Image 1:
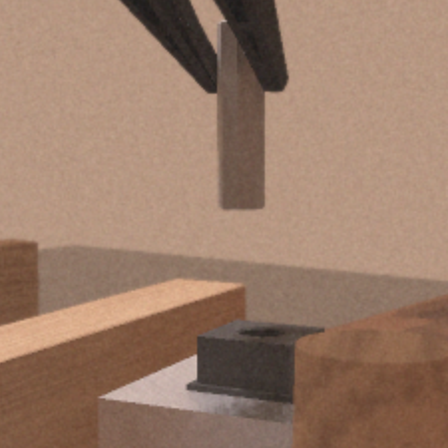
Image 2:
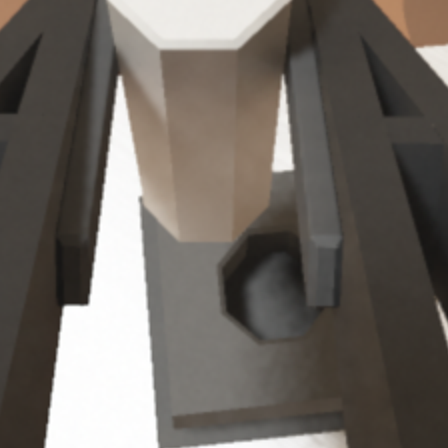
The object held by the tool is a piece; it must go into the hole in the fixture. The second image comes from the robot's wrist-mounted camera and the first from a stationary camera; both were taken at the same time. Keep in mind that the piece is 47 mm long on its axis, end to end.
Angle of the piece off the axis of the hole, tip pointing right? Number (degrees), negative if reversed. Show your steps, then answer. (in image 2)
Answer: Tip at [206, 181]
30 mm back along its center line: [202, 60]
If it were straight, that would be at [209, 65]
The difference has a component of 7.1 px left
At about 14.23 px/mm, that's 7.1 / 14.23 = 0.5 mm
Its tail end leans asin(0.5 / 30) = 1° that way, so its tip points right
Answer: 1
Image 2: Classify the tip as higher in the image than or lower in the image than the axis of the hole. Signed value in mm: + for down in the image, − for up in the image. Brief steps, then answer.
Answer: Tip at [206, 181], hole at [276, 283]
Gap along the axis ≈ 30.5 mm
Pushed straight in, it lands at [204, 258]
Its miss has a component of 24.7 px up in the image
Scale that way ≈ 9.38 px/mm
Offset = 24.7 / 9.38 = 2.6 mm
Answer: -2.6
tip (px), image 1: [241, 208]
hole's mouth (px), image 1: [261, 331]
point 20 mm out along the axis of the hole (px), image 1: [262, 253]
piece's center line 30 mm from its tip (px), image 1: [240, 89]
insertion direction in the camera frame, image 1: [0.00, 0.99, 0.13]
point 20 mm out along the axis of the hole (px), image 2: [286, 239]
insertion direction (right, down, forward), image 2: [-0.03, 0.45, 0.89]
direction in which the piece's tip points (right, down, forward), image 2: [-0.02, 0.47, 0.88]
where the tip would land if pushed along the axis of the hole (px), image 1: [240, 326]
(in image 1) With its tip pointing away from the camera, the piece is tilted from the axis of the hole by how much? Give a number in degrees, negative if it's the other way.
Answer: -1
